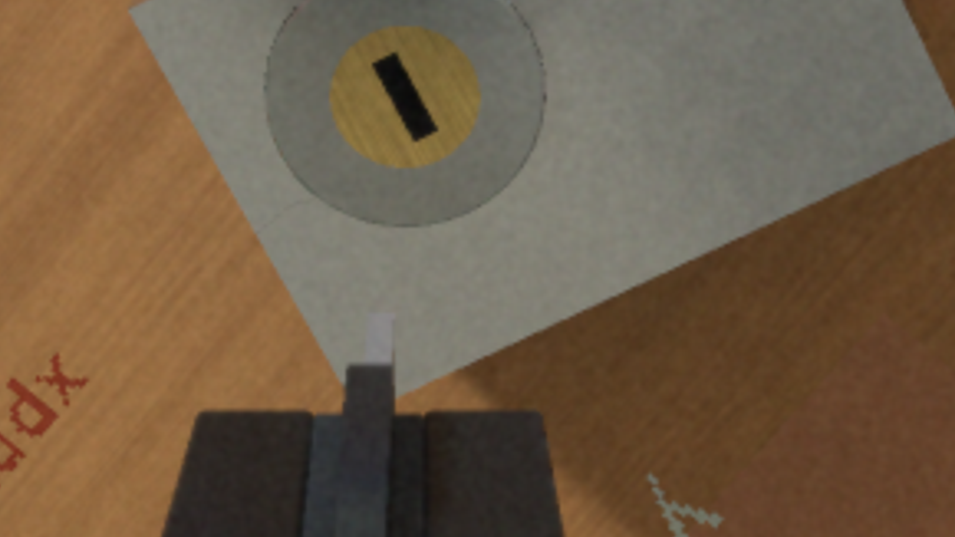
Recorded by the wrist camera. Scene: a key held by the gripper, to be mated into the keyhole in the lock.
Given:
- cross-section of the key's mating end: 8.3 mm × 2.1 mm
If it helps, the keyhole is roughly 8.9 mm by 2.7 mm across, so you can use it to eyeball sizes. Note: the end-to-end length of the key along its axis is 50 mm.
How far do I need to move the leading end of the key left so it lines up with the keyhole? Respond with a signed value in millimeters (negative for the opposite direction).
-1
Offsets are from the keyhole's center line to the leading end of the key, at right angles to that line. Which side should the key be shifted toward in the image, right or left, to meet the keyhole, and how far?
Right, 1 mm
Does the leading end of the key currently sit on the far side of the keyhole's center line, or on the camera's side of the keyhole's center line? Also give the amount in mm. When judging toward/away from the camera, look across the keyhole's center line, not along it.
6 mm to the far side
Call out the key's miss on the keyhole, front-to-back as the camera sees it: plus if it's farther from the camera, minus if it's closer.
+6 mm
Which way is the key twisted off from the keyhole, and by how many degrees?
Clockwise, 27°
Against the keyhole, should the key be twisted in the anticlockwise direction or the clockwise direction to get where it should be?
anticlockwise
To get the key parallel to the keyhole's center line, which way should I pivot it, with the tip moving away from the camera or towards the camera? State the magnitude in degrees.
0°
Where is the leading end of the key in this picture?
(382,345)
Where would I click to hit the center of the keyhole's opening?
(405,97)
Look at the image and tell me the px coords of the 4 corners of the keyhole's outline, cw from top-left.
(370,63), (395,51), (438,130), (413,142)
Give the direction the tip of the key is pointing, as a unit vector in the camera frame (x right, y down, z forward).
[0.01, -0.30, 0.95]
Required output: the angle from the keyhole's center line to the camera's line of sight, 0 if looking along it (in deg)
19
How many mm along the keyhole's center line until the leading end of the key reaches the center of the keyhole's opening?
44 mm
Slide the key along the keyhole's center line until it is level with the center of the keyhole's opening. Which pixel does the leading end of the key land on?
(392,154)
